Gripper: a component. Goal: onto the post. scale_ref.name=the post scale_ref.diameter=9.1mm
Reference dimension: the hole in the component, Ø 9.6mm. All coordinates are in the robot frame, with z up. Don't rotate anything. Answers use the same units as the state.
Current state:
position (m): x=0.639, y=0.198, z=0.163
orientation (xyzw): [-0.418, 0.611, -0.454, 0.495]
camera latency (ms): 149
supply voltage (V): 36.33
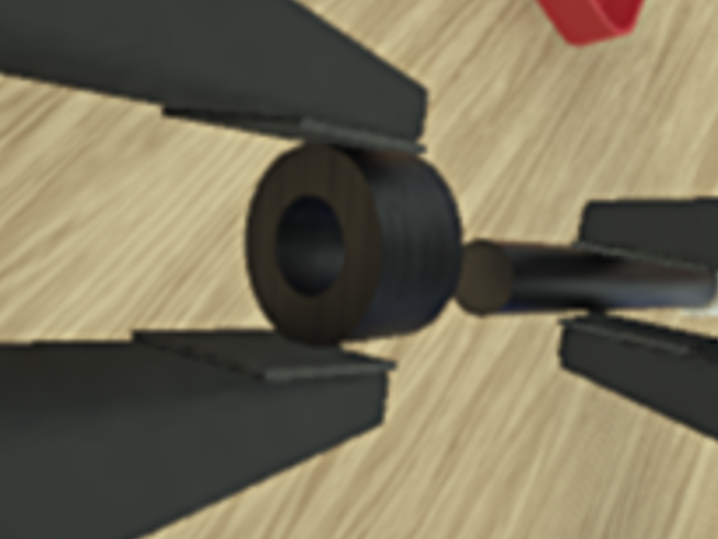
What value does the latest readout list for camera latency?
149 ms
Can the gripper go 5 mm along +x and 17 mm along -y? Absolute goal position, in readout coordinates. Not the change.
x=0.644, y=0.181, z=0.163
